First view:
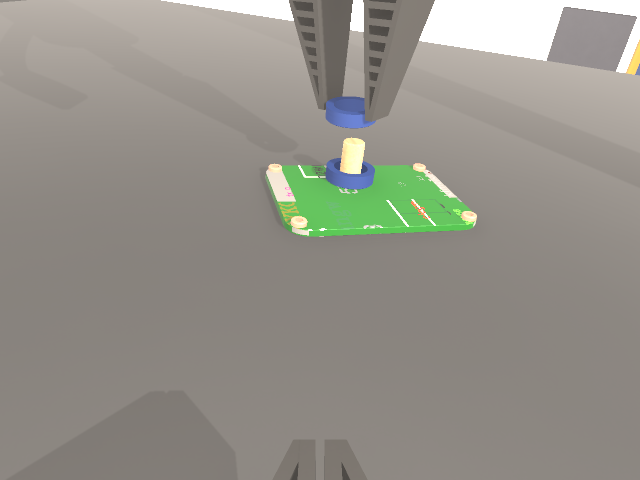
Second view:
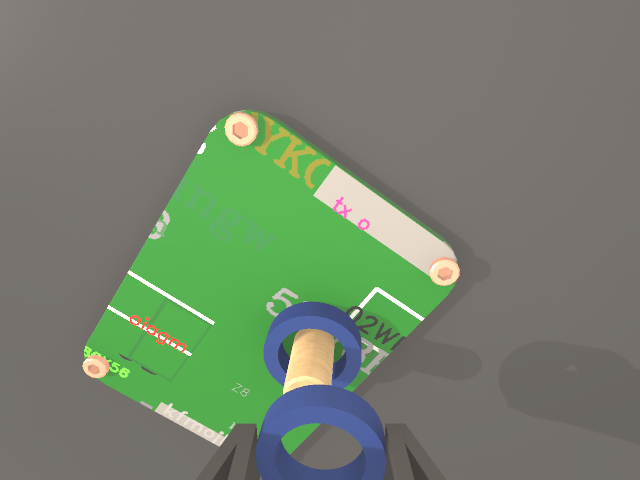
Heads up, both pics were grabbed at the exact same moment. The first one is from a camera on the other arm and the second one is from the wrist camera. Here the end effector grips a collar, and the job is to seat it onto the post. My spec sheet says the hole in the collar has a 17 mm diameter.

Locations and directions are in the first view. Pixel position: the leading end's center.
x=350, y=118
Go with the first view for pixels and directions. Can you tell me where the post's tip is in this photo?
x=354, y=141
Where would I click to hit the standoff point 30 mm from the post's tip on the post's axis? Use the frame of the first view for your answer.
x=363, y=78
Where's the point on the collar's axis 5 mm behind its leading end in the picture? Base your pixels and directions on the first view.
x=351, y=108
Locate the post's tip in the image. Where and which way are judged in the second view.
x=306, y=397
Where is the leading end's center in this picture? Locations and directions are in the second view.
x=322, y=435
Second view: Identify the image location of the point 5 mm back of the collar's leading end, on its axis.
x=320, y=454
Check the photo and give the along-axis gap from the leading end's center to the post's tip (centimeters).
0.99 cm
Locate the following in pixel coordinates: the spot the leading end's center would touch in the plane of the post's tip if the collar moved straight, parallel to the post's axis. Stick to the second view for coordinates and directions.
x=325, y=399
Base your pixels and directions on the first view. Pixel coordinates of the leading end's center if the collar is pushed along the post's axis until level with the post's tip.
x=348, y=138
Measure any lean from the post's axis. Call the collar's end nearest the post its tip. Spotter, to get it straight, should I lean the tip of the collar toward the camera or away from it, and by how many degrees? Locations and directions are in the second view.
Toward the camera, 5.9°
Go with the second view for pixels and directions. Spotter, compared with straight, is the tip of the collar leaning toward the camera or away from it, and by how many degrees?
Away from the camera, 5.9°
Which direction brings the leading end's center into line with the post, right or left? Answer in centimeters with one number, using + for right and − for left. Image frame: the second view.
-0.44
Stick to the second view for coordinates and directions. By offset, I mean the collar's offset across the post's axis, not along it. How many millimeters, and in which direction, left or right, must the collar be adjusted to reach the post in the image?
4.4 mm, left
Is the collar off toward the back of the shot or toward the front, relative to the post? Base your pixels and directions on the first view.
Toward the back
